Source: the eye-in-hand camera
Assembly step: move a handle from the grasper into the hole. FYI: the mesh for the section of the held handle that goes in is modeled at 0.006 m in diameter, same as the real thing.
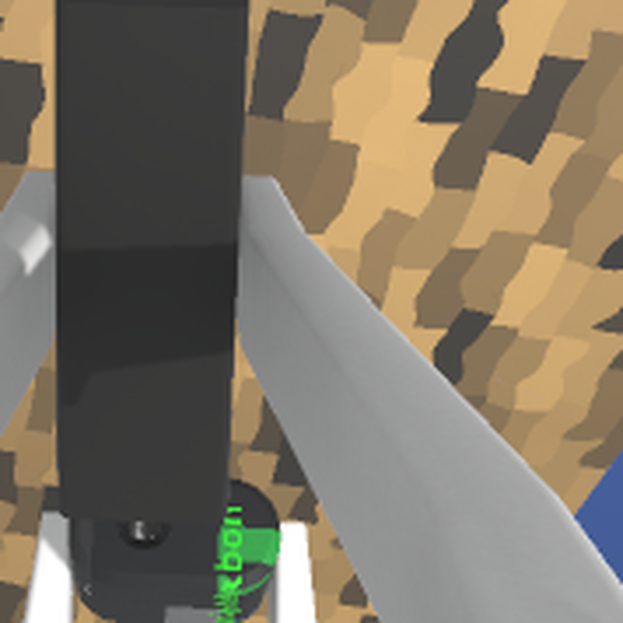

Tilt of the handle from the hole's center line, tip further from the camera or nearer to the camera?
nearer

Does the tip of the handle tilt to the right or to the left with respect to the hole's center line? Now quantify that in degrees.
0°

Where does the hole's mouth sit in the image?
(143, 523)

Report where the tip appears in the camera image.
(143, 523)

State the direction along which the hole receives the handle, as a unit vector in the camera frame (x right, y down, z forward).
[0.00, 0.52, 0.85]

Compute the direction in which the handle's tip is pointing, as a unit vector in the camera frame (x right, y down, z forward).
[-0.01, 0.71, 0.71]

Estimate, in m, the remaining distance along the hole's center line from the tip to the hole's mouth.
0.0007 m

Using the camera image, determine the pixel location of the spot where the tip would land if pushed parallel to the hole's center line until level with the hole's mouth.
(143, 524)

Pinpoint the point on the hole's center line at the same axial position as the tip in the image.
(143, 522)
